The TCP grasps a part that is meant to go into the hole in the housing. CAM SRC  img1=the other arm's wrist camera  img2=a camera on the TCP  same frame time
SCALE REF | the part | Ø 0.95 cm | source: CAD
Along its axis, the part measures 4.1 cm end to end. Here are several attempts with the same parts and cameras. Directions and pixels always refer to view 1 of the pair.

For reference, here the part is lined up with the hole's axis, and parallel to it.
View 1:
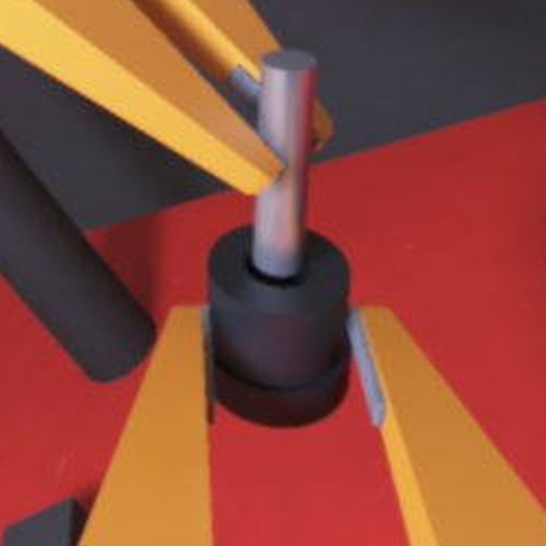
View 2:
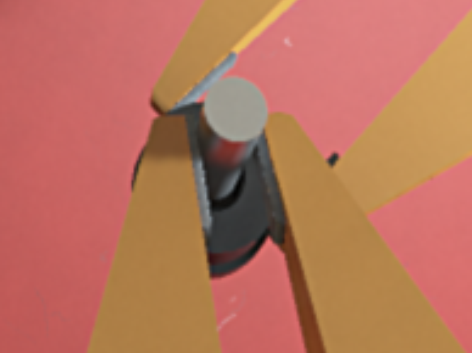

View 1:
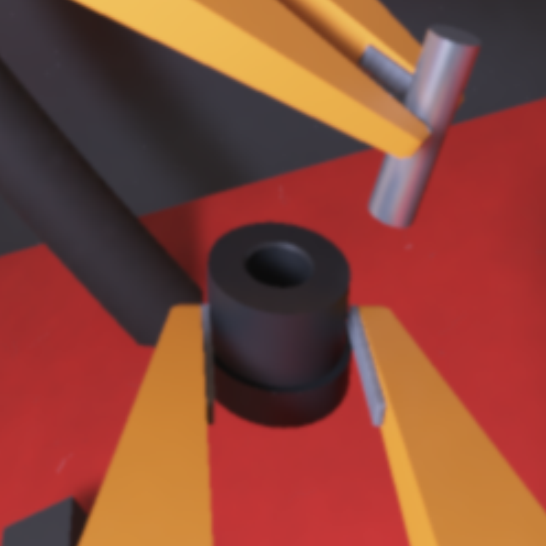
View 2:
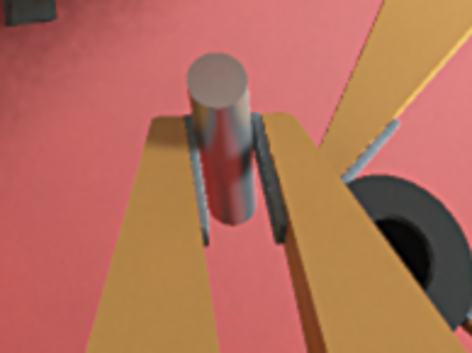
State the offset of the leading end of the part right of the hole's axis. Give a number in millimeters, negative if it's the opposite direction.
20.7
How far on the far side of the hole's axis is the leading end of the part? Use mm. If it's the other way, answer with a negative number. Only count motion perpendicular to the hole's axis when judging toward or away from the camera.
20.8
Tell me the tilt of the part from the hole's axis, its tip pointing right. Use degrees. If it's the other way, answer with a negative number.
-11
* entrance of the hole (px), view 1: [278, 263]

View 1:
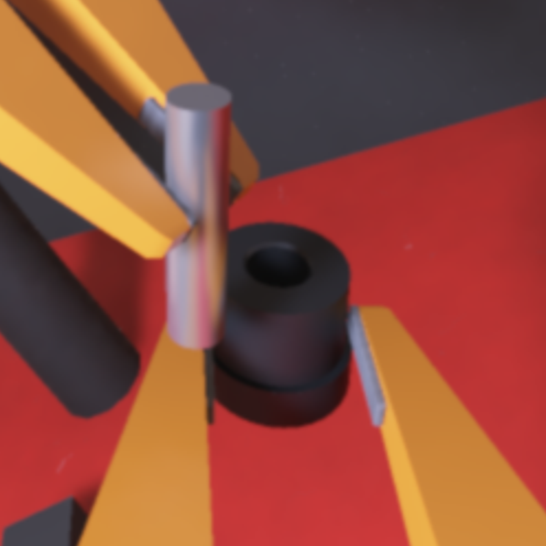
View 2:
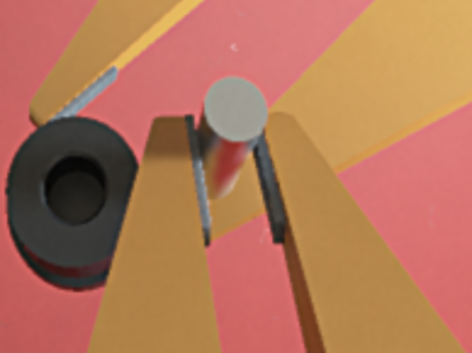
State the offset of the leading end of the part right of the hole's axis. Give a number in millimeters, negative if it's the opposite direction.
-13.7
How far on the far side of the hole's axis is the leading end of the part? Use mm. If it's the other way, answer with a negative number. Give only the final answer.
-22.4
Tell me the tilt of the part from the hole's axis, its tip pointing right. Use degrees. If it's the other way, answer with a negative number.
0
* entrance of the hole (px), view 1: [278, 263]

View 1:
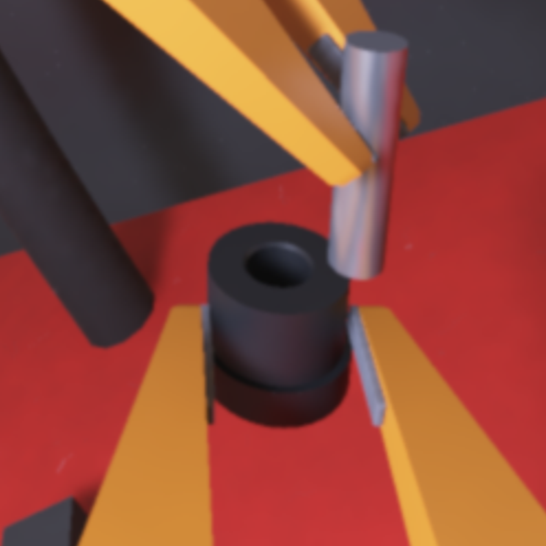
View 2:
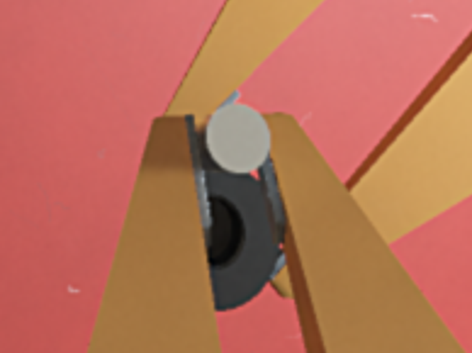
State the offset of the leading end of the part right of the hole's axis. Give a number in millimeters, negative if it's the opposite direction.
13.5
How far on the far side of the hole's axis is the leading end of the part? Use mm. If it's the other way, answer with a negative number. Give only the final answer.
-6.8
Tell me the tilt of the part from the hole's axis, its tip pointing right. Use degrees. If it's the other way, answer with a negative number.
0
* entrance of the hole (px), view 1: [278, 263]

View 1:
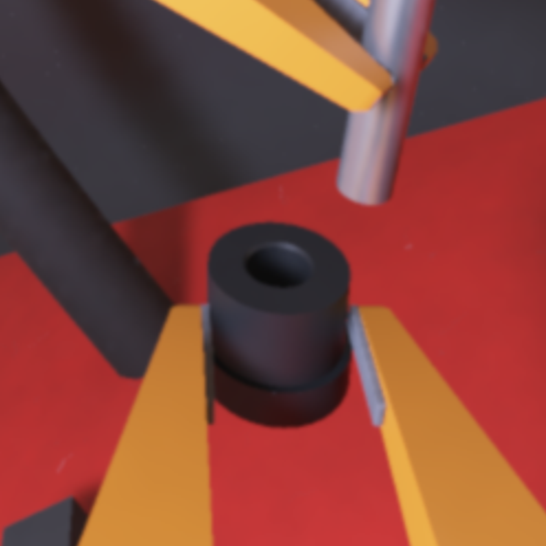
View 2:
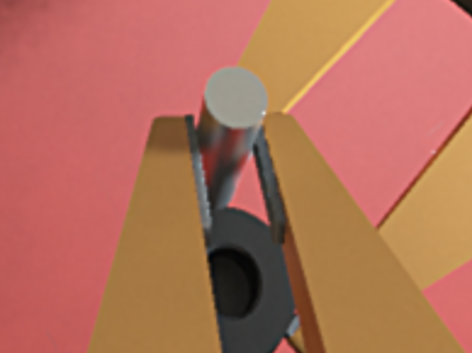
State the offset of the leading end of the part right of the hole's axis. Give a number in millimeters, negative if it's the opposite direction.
14.1
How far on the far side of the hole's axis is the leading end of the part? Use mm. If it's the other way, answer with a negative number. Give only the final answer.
-2.8
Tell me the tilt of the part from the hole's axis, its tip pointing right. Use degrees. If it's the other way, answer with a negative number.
-5
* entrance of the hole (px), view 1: [278, 263]

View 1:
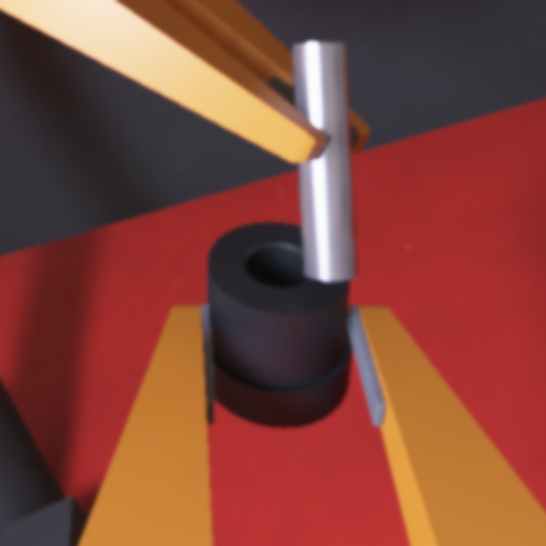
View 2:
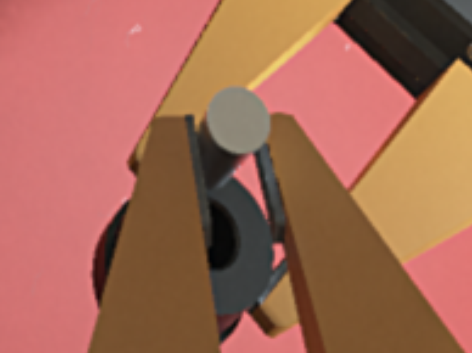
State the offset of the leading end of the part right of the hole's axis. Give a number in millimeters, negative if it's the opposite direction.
9.5
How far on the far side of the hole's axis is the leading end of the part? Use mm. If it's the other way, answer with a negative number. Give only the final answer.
-5.8
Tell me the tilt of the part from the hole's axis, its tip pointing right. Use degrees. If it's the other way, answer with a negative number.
7
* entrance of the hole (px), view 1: [278, 263]
